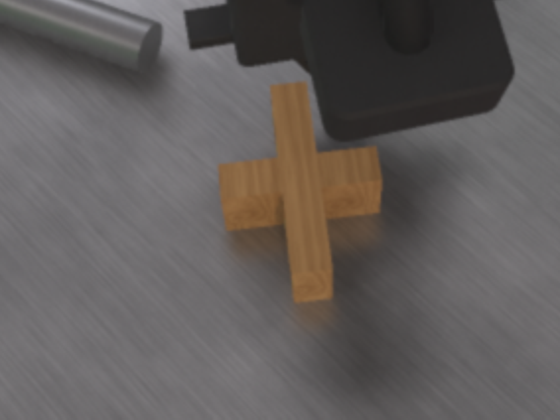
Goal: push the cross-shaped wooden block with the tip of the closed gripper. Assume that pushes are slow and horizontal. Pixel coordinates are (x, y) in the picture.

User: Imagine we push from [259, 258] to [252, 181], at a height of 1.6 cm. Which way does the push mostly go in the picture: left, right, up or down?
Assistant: up

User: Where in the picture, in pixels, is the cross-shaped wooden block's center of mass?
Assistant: [300, 189]

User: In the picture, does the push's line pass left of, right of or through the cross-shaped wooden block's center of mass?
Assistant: Left of it

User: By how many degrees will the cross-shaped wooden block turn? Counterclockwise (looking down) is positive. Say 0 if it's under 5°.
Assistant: -20
